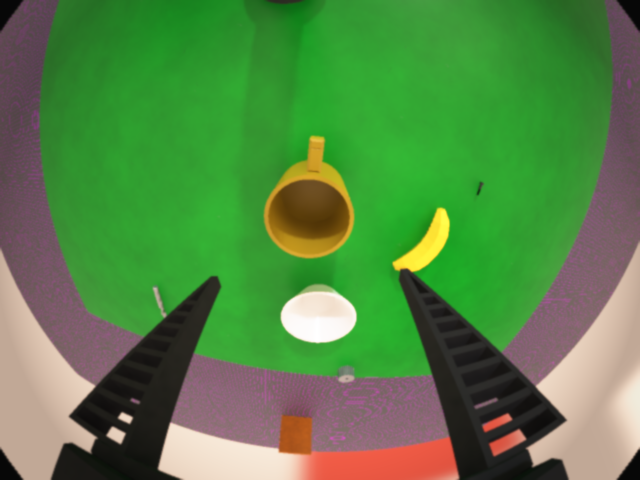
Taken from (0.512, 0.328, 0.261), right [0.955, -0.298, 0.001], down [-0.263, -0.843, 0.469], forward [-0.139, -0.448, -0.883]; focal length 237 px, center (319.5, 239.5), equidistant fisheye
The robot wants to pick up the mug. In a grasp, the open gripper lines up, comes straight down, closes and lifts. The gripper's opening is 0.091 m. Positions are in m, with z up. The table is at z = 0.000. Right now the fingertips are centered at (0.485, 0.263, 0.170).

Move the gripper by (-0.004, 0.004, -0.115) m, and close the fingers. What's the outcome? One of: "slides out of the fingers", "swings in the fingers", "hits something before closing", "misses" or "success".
success

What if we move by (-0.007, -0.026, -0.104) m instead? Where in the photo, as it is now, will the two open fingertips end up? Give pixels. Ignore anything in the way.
(266, 236) and (364, 231)

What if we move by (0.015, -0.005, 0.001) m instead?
(248, 284) and (428, 274)

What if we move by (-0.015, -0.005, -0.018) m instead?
(214, 274) and (365, 269)

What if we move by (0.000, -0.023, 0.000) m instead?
(239, 312) and (403, 305)
